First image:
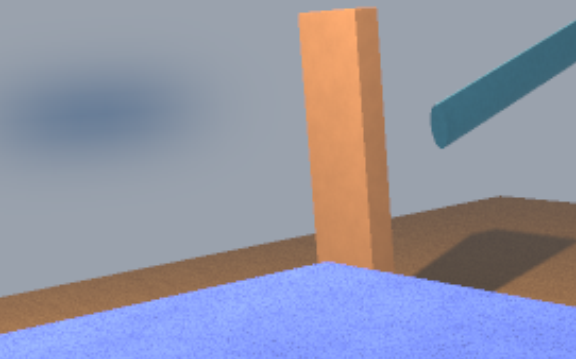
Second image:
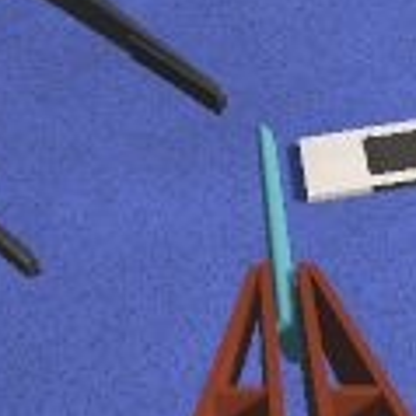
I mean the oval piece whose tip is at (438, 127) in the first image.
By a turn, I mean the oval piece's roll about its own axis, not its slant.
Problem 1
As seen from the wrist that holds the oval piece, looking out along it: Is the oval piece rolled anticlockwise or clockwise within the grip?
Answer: Anticlockwise
